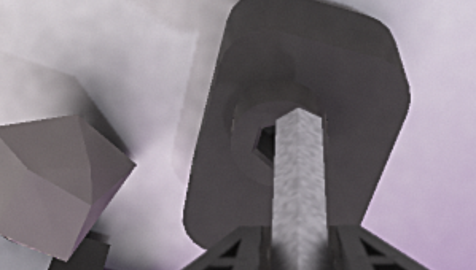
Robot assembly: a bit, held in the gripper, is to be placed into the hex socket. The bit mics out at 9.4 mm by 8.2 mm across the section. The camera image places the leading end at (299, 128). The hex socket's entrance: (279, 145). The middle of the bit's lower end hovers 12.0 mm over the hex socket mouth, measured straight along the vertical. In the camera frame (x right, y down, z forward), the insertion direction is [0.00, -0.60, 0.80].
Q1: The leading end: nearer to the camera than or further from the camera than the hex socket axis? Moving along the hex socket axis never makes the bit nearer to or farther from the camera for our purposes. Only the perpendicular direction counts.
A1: nearer
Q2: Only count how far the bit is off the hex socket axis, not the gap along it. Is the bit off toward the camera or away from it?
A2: toward
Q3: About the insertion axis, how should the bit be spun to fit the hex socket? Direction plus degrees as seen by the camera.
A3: CW 19°
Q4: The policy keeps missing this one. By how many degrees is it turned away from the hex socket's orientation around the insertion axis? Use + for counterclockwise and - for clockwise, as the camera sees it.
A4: 19°
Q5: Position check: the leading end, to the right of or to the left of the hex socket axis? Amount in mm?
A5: right, 3.9 mm
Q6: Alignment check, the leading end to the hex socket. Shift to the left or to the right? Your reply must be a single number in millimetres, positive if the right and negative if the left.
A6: -3.9
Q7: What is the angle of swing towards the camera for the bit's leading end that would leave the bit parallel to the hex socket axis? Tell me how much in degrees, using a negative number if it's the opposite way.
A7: -4
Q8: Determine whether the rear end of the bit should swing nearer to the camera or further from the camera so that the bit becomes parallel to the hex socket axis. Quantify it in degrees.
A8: nearer, 4°
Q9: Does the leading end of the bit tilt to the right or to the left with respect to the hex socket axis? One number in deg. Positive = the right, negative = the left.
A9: 1
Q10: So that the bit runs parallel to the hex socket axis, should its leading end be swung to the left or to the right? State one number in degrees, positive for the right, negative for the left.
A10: -1
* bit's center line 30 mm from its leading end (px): (300, 232)
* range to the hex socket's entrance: 15.8 cm
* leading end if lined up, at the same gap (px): (279, 176)
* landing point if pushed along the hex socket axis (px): (298, 99)
